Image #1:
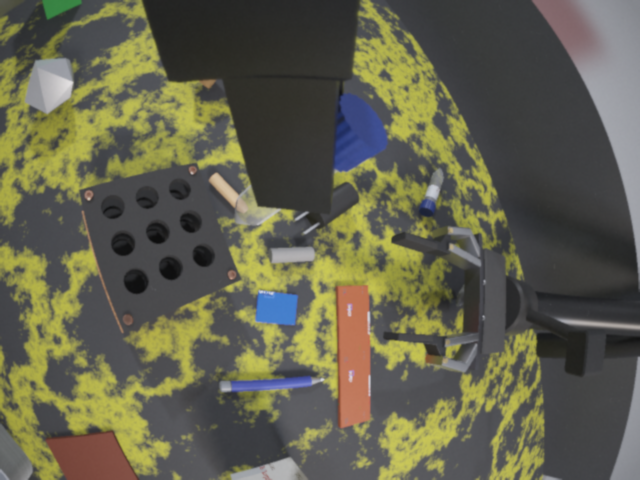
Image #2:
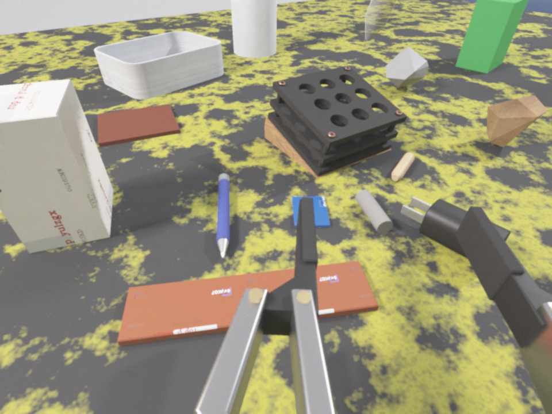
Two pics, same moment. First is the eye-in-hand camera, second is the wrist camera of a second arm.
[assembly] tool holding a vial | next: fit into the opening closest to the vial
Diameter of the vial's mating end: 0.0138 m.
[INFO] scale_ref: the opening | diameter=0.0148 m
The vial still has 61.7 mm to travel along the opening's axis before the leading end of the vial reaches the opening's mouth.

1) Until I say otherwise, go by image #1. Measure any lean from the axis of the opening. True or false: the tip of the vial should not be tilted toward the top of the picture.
False

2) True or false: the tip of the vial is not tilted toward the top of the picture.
True

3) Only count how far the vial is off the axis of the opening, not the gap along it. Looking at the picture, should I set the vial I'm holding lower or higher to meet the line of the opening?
lower

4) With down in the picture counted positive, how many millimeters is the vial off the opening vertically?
-1 mm

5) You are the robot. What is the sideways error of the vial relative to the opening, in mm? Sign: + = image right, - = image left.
-4 mm

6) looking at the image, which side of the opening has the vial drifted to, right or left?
left
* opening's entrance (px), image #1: [203, 255]
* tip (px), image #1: [238, 219]
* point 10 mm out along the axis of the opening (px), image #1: [208, 251]
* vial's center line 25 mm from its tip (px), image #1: [267, 194]
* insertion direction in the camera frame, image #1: [-0.63, 0.26, 0.73]
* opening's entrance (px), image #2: [339, 120]
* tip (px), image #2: [367, 39]
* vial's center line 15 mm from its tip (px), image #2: [377, 15]
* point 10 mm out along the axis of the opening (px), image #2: [343, 109]
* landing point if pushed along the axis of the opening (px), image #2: [339, 117]
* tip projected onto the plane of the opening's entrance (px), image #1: [197, 252]
